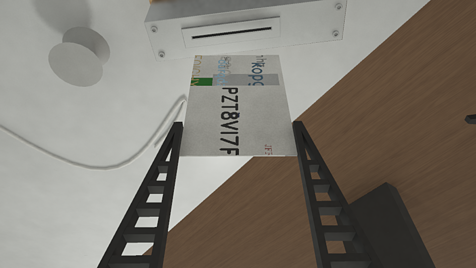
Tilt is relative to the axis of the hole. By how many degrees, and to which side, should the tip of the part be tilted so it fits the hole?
2° to the left

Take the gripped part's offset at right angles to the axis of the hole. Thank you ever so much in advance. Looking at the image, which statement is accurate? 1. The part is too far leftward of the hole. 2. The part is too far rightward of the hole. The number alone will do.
2

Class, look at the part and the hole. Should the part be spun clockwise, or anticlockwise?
anticlockwise

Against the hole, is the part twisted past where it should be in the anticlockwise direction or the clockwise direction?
clockwise

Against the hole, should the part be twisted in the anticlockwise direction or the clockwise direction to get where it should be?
anticlockwise

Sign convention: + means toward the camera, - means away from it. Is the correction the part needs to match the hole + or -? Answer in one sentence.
The correction is +.

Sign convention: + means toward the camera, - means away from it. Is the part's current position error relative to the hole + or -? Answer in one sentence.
The error is -.
